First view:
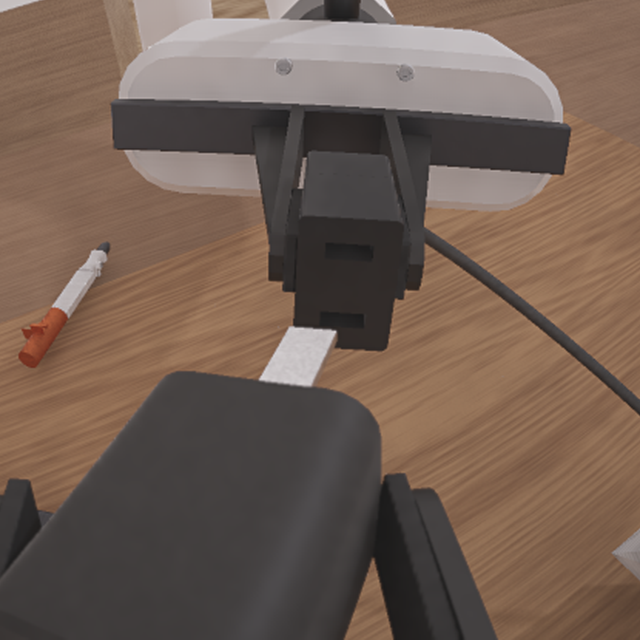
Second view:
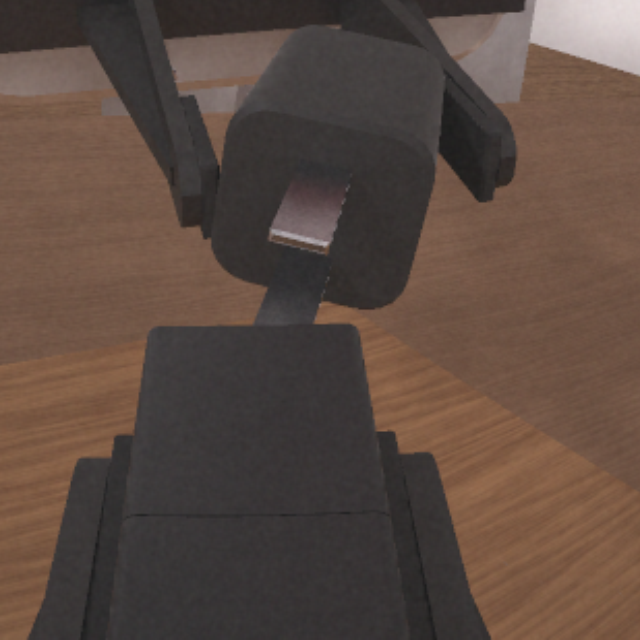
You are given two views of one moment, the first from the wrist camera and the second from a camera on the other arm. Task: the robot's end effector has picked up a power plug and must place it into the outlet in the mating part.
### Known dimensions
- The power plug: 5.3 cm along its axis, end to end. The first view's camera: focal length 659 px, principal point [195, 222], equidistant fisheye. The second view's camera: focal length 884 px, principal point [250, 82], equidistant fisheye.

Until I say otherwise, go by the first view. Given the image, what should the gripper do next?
Swing the power plug's rear end 14.1° right, pivoting on its tip. Turn it 8.8° clockwise, as seen from its rear end. Move the power plug 3.8 mm right. Then guide it straight in.
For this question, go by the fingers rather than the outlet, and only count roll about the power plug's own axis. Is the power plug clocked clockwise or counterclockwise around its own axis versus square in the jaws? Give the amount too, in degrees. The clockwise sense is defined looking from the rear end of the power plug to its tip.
9.8° counterclockwise
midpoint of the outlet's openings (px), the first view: [345, 287]
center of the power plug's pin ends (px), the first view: [317, 371]
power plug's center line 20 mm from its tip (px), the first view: [266, 475]
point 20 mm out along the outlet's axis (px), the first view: [345, 360]
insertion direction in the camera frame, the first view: [0.19, -0.41, 0.89]
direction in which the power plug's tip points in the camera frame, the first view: [0.42, -0.42, 0.80]
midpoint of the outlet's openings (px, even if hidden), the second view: [254, 435]
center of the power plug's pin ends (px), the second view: [288, 293]
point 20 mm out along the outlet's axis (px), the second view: [252, 298]
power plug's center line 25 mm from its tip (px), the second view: [326, 189]
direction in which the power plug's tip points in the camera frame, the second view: [-0.24, 0.33, -0.91]
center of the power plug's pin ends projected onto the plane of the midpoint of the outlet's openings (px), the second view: [298, 440]
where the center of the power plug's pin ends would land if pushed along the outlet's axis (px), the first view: [322, 289]
